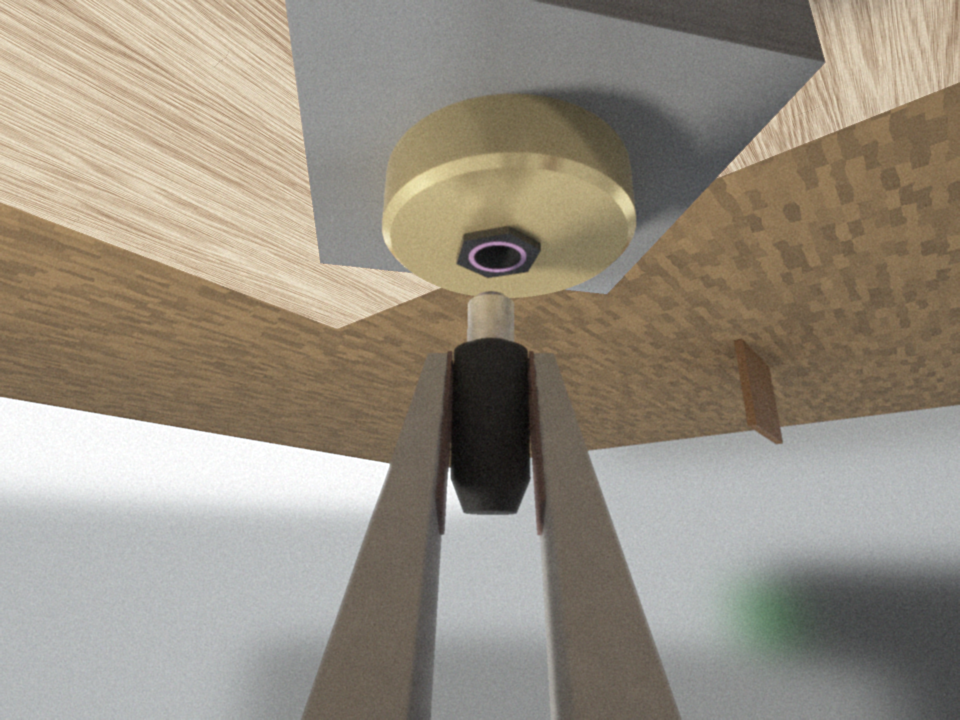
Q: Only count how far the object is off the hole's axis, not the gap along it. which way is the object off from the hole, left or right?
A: left
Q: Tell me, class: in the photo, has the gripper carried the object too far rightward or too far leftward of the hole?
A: It has carried it too far leftward.
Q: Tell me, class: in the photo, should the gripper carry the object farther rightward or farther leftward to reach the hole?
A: It should carry it farther rightward.
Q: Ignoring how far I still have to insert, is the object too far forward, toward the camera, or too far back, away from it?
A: It's too far back.
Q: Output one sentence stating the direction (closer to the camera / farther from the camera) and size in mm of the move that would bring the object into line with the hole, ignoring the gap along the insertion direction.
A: Move it 4.6 mm closer to the camera.
